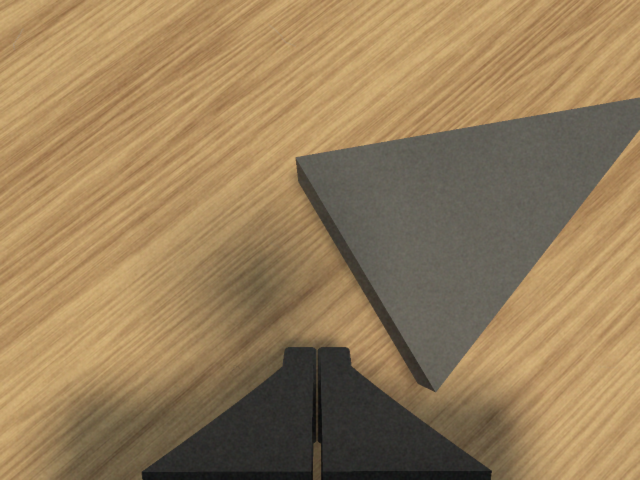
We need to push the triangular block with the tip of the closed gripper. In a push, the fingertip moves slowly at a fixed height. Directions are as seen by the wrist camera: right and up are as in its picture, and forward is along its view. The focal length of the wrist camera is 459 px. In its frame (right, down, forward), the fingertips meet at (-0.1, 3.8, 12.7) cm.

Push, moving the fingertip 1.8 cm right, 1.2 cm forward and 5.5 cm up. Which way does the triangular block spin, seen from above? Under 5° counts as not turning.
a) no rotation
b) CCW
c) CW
c

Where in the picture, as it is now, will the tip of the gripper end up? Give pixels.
(377, 181)

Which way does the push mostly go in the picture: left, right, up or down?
up

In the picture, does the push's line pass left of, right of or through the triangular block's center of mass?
Left of it

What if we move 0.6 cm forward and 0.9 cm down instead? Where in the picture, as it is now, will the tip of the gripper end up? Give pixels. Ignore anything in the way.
(317, 402)

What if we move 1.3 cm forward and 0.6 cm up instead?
(317, 343)

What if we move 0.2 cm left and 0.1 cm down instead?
(308, 378)
